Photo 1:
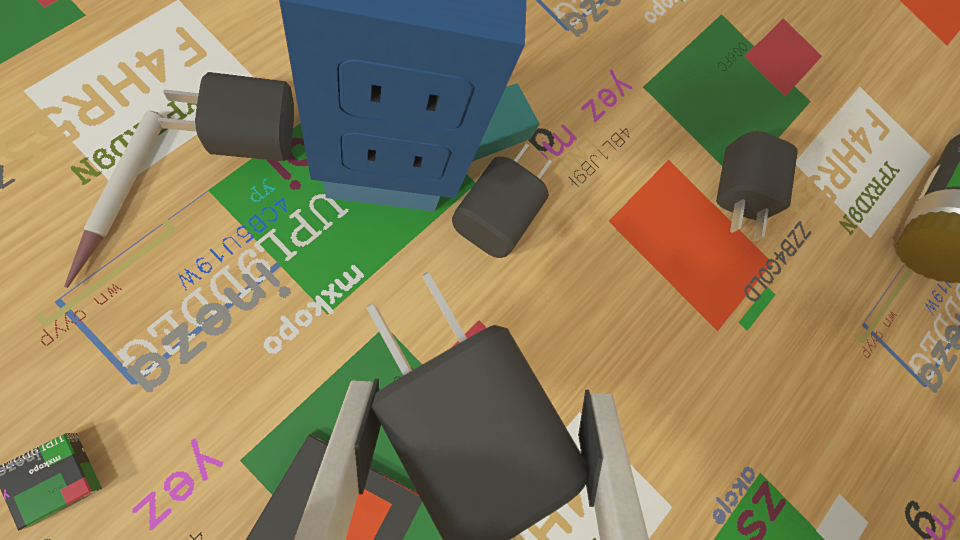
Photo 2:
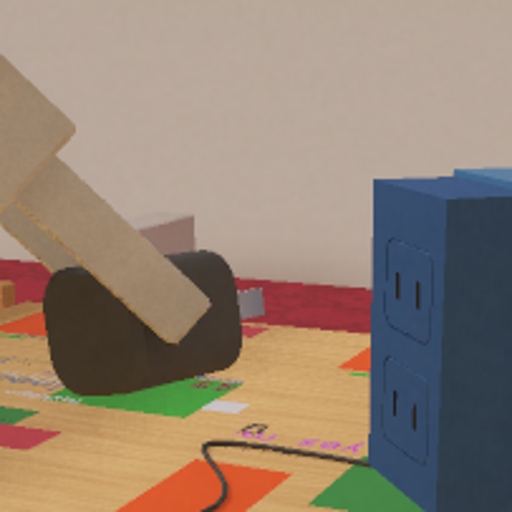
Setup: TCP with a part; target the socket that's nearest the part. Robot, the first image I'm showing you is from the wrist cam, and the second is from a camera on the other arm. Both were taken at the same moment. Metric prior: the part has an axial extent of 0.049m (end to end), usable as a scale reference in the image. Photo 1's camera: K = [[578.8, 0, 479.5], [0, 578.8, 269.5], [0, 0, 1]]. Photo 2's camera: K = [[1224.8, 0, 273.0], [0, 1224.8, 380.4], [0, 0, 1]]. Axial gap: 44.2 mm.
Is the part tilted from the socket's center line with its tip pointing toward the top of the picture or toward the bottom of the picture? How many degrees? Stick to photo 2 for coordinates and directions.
up, 5°

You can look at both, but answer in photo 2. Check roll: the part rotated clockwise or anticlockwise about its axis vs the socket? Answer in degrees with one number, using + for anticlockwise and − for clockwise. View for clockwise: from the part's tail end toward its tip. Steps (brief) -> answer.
Across its tip, its midline runs from (240, 290) to (243, 316)
Matched to the socket, that would run from (242, 290) to (241, 316)
So it's rolled about 12° anticlockwise
So: 12

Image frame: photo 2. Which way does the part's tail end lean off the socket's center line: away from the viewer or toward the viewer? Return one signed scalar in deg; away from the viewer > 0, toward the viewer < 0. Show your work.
If it were straight, the part would be seen about 74° from end-on
It's seen about 41° from end-on
Its tail end leans 74 - 41 = 33° toward the viewer, so its tip points away from the viewer
So: -33

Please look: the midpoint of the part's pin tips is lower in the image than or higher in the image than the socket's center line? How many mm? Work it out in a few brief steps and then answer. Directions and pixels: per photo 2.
Tip at (241, 303), socket at (407, 290)
Gap along the axis ≈ 44.2 mm
Pushed straight in, it lands at (412, 291)
Its miss has a component of 1.6 px toward the bottom of the picture
Scale that way ≈ 4.0 px/mm
Offset = 1.6 / 4.0 = 0.4 mm
So: lower, 0.4 mm

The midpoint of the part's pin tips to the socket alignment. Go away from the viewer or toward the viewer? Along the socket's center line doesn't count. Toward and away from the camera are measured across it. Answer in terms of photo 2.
away
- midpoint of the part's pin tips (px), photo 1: (398, 290)
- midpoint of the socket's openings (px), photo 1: (404, 98)
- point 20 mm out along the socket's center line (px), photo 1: (396, 180)
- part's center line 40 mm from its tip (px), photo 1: (497, 467)
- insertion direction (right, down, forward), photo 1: [0.05, -0.96, 0.26]
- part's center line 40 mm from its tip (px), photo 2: (120, 325)
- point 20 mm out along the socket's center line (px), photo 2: (333, 295)
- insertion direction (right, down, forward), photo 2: [0.95, -0.08, 0.29]
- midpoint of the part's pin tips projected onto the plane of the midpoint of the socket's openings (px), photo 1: (416, 99)

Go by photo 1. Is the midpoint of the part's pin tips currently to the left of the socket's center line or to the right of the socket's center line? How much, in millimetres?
right, 2.7 mm
